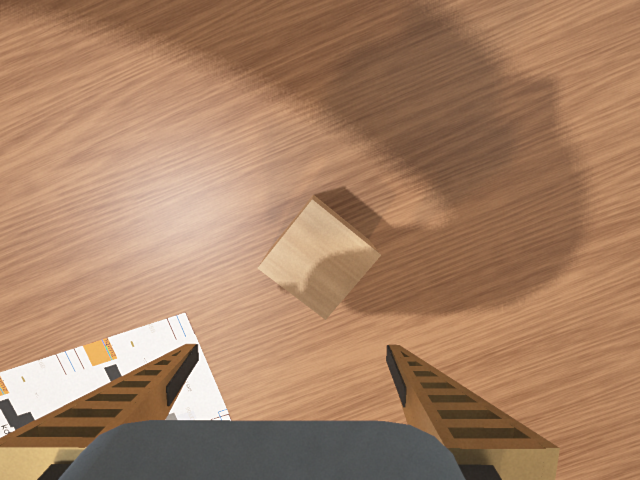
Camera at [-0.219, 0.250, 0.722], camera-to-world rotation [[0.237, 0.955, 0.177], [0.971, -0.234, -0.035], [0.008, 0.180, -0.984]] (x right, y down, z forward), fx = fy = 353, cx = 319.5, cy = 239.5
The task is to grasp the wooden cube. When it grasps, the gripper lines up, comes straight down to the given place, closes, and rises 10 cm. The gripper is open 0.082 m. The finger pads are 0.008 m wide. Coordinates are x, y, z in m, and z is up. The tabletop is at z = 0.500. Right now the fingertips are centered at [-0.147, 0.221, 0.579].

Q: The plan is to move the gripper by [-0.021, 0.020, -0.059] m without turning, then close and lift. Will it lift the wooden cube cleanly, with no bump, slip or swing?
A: Yes.
